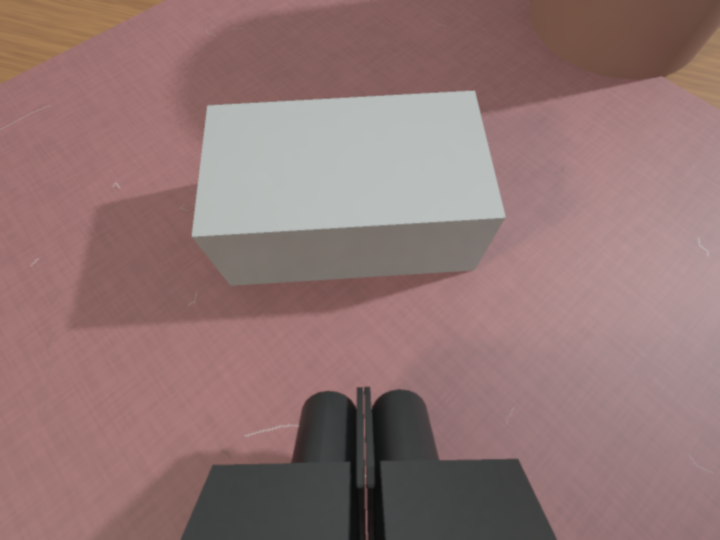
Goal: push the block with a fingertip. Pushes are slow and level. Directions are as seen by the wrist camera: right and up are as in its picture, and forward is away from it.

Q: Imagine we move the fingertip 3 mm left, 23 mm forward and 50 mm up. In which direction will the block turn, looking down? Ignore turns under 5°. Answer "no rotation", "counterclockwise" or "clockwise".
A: no rotation
